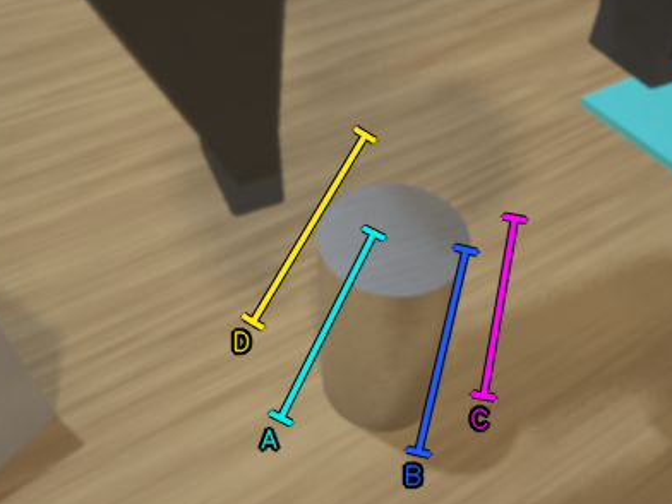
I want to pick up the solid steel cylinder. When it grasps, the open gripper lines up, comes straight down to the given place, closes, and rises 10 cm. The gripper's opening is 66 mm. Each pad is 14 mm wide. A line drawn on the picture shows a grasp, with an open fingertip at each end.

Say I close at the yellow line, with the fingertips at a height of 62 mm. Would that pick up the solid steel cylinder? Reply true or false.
false
